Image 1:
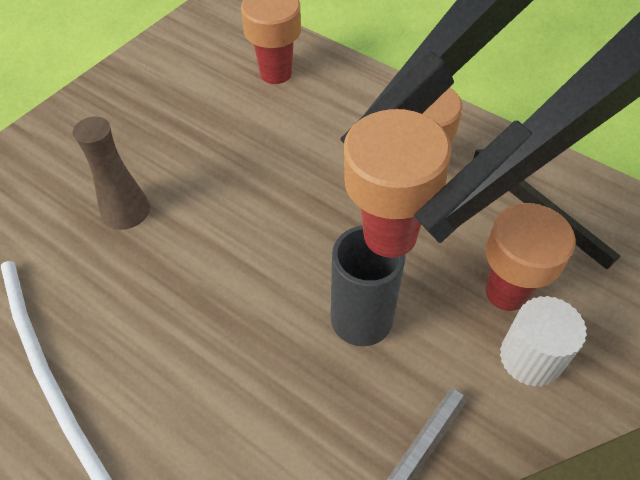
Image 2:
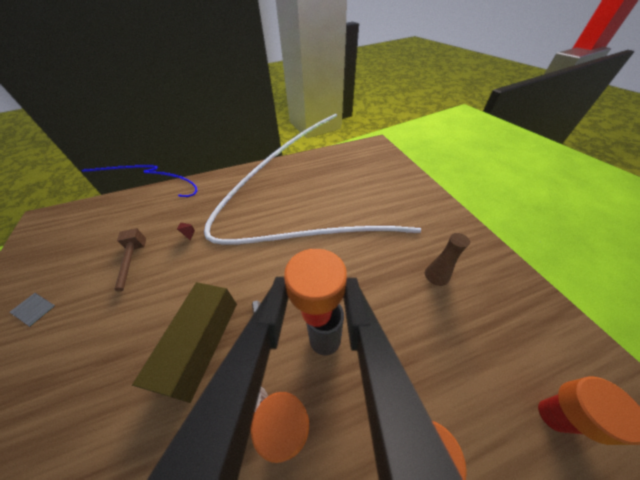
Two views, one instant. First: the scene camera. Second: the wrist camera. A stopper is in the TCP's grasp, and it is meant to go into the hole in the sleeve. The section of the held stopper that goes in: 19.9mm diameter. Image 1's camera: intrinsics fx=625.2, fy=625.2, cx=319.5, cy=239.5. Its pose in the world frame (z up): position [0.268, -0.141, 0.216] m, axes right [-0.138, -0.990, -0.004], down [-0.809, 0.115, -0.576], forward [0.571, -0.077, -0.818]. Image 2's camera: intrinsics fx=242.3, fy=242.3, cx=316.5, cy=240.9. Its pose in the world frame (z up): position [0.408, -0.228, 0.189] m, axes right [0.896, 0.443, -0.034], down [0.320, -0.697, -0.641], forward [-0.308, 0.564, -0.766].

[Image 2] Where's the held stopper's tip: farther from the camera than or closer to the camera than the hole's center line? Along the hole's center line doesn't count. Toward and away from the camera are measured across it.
Closer
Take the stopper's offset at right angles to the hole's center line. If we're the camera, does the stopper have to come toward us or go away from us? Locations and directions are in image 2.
away from us
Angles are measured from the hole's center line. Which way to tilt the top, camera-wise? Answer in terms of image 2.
Toward the camera.
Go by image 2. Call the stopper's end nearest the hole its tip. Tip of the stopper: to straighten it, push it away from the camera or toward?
Away
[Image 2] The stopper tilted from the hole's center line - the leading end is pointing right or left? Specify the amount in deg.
2° left
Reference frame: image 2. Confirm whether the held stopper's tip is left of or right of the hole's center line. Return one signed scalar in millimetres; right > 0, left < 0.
-5
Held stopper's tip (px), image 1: [390, 235]
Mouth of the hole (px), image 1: [368, 254]
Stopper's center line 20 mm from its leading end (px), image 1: [393, 194]
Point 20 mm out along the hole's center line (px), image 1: [372, 217]
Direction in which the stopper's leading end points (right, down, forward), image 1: [0.05, 0.58, 0.82]
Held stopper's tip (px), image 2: [316, 312]
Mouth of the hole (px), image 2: [324, 314]
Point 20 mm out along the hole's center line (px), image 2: [324, 299]
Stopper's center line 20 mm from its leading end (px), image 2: [316, 294]
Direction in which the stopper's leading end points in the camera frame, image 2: [0.01, 0.67, 0.74]
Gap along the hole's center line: 13 mm
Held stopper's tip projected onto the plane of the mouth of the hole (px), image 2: [317, 321]
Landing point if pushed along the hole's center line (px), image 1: [387, 257]
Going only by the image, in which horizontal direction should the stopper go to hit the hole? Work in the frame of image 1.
Leftward
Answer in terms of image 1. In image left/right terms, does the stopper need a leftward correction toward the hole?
Yes
